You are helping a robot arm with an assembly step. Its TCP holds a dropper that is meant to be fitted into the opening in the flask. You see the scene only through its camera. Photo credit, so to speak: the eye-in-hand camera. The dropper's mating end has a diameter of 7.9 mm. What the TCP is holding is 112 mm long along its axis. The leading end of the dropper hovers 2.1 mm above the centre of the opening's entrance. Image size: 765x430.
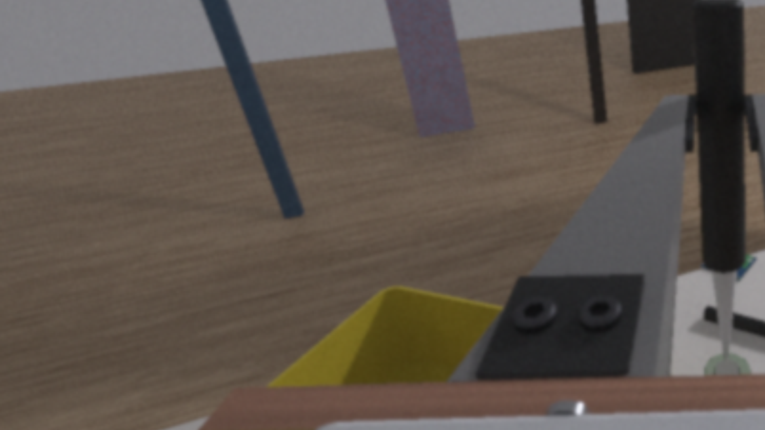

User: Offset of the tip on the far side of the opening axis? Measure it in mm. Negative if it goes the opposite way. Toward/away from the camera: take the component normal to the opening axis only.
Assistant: 3.2
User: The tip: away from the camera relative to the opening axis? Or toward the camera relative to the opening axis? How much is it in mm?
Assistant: away, 3.2 mm
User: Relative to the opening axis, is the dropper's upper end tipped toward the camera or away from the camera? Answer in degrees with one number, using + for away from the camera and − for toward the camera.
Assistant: 3.9
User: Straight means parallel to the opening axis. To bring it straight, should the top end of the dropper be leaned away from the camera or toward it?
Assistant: Lean it 3.9 degrees toward the camera.
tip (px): x=726, y=357
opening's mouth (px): x=727, y=370
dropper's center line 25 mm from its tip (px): x=724, y=291
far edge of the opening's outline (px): x=727, y=359
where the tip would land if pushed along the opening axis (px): x=726, y=362
